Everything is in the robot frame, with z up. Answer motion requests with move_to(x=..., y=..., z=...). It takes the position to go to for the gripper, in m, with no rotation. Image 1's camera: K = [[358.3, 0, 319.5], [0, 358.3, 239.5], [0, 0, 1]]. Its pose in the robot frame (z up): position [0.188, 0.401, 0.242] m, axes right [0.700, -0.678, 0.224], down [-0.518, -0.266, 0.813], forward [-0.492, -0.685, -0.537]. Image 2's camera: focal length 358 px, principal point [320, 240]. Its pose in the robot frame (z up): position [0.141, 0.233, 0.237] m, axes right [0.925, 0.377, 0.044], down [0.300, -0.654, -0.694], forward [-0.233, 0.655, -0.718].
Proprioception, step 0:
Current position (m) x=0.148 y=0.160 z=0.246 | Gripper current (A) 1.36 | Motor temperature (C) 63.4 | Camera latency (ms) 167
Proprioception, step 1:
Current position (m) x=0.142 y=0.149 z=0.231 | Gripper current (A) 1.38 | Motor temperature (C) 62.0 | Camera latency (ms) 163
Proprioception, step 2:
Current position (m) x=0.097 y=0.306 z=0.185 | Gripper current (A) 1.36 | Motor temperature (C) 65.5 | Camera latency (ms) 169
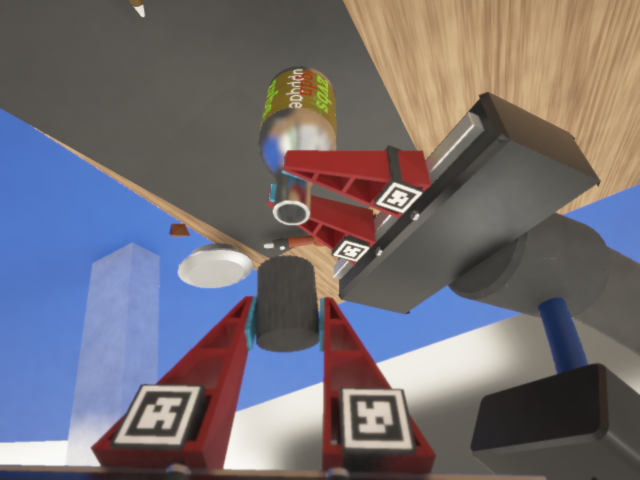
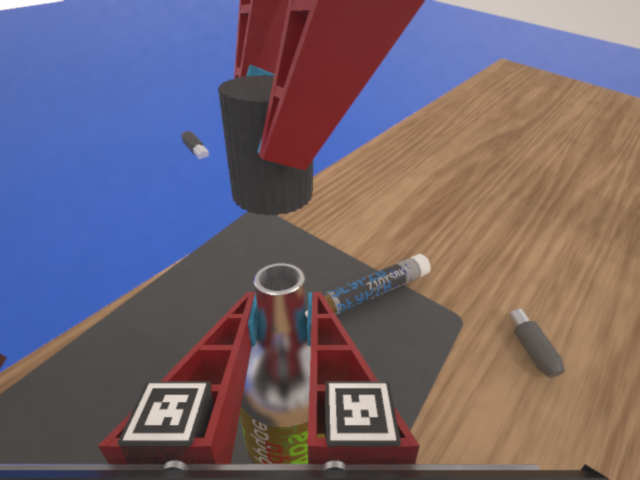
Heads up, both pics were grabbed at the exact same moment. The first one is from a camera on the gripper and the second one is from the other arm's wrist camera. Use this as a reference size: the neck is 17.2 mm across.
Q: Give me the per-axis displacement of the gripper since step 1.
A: x=-0.045 y=0.157 z=-0.046
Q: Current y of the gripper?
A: 0.306
